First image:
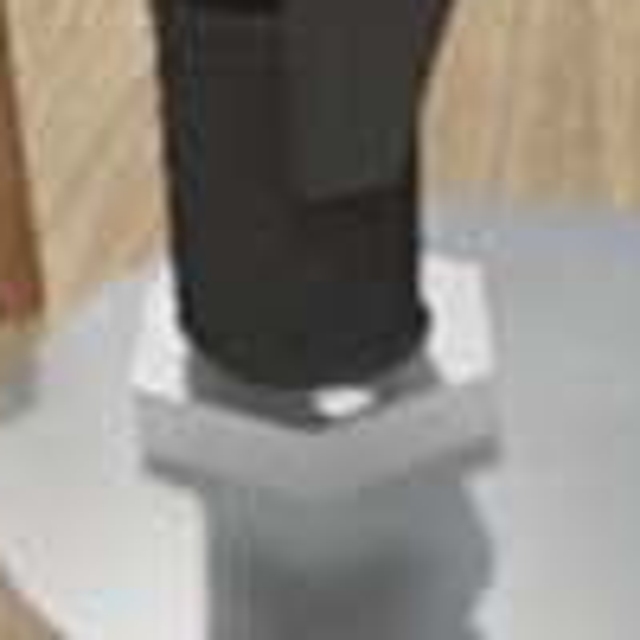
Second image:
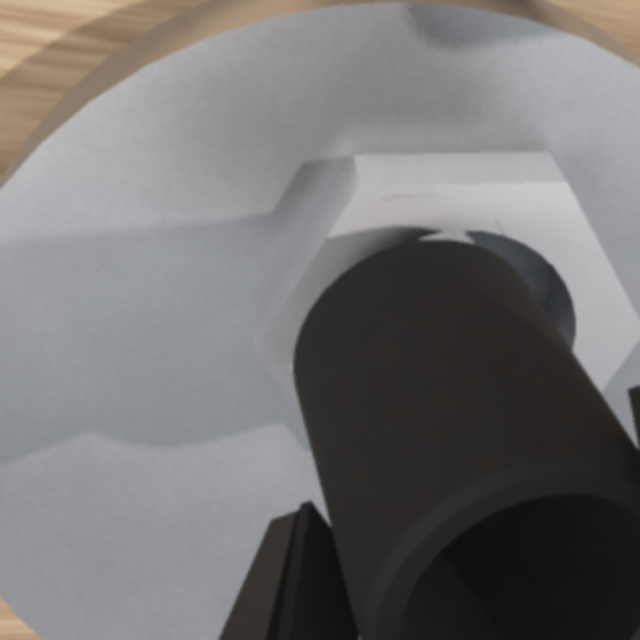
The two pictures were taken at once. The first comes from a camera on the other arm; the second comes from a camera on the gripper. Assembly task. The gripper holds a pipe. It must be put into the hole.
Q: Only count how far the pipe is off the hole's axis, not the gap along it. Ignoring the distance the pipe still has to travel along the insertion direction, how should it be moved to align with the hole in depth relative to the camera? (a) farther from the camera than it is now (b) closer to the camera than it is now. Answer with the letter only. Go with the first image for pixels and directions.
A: a
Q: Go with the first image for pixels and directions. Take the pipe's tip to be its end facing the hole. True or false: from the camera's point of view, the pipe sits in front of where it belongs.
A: True
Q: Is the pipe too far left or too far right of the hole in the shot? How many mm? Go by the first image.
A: Left, 2.0 mm
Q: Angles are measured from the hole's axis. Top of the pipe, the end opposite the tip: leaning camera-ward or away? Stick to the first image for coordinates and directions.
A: Away
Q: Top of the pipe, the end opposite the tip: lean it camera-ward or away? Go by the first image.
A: Camera-ward
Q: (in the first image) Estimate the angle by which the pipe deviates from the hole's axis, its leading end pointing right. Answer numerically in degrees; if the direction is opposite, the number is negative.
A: -1
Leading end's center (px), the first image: (299,315)
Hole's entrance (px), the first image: (313,323)
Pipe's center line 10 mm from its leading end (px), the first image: (296,252)
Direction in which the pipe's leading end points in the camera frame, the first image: [0.00, 0.91, 0.40]
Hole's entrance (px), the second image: (456,340)
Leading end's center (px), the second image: (420,352)
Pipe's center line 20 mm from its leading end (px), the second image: (458,437)
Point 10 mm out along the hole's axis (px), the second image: (467,378)
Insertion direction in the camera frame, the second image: [-0.18, -0.38, 0.91]
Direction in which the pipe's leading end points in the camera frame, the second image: [-0.30, -0.39, 0.87]
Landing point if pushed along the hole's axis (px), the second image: (415,332)
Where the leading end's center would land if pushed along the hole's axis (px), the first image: (301,345)
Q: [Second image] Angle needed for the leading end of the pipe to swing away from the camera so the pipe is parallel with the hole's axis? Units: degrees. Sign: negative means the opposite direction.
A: 3
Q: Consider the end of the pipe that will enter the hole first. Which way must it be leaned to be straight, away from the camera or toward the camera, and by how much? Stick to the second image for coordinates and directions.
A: Away from the camera, 3°
